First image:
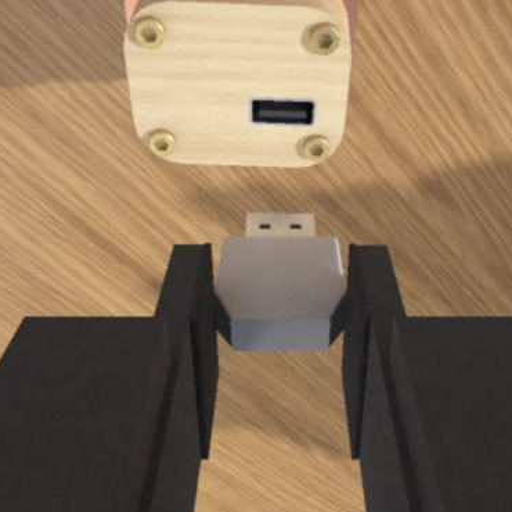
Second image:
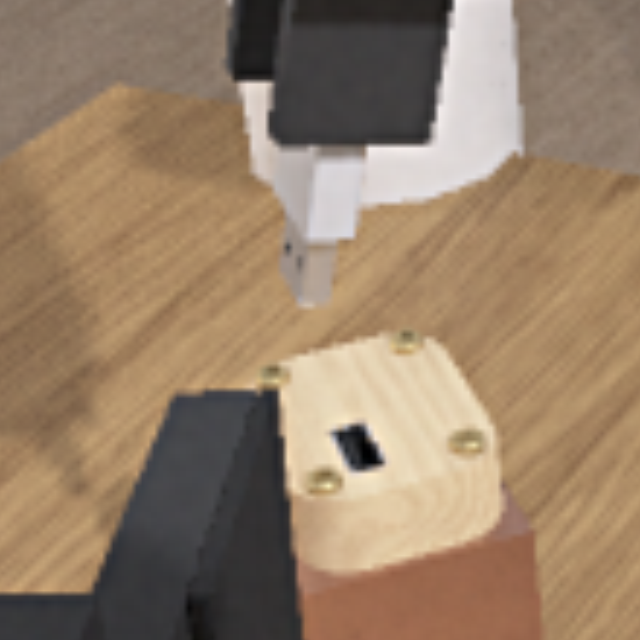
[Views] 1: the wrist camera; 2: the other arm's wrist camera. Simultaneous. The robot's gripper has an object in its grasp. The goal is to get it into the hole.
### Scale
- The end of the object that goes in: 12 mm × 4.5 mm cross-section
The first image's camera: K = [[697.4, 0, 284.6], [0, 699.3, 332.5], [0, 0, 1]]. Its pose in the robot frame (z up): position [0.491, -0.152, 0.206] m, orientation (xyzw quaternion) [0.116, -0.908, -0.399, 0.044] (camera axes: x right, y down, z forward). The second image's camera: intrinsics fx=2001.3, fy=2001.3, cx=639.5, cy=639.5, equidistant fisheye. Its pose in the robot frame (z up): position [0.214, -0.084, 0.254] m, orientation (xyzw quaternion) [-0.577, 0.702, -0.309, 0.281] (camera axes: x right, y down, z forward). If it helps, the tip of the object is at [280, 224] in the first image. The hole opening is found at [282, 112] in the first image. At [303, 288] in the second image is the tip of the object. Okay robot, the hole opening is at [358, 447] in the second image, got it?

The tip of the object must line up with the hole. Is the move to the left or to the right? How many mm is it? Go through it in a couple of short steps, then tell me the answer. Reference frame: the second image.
Tip at [303, 288], hole at [358, 447]
Gap along the axis ≈ 30.5 mm
Pushed straight in, it lands at [329, 456]
Its miss has a component of 29.3 px to the left
Scale that way ≈ 6.38 px/mm
Offset = 29.3 / 6.38 = 4.6 mm
Answer: Right, 4.6 mm

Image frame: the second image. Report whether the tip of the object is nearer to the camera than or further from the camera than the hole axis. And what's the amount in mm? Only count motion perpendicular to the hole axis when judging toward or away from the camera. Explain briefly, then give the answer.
The second image: tip at [303, 288], hole at [358, 447]
The first image: tip at [280, 224], hole at [282, 112]
Let g be the gap along the axis, d the offset away from the second image's camera, and s the offset to the right in the second image
s ≈ -4.6 mm
In the second image it looks 24.5 mm out along the axis: 0.83 g + 0.56 d = 24.5
In the first image it looks 0.2 mm across the axis (right is positive): -0.98 d + 0.19 s = 0.2
Solving: g = 30.3 mm, d = -1.1 mm
Answer: Nearer, 1.1 mm

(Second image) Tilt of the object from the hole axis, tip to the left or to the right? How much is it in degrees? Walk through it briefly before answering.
Tip at [303, 288]
20 mm back along its center line: [318, 165]
If it were straight, that would be at [286, 168]
The difference has a component of 32.7 px to the right
At about 7.0 px/mm, that's 32.7 / 7.0 = 4.7 mm
Its rear end leans asin(4.7 / 20) = 14° that way, so its tip points to the left
Answer: Left, 14 degrees

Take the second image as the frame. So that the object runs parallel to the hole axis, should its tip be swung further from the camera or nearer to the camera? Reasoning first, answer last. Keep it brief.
If it were straight, the object would be seen about 60° from end-on
It's seen about 63° from end-on
Its rear end leans 63 - 60 = 3° further from the camera, so its tip points nearer to the camera
Answer: Further
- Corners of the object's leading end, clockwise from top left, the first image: [246, 212], [313, 212], [313, 235], [247, 235]
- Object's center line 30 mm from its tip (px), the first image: [280, 312]
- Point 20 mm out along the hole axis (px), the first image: [280, 168]
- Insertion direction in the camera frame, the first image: [0.01, -0.74, 0.68]
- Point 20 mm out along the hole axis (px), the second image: [342, 339]
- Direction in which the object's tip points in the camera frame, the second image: [-0.19, 0.80, 0.58]
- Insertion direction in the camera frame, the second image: [0.04, 0.76, 0.65]
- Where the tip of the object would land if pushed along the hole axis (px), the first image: [282, 132]
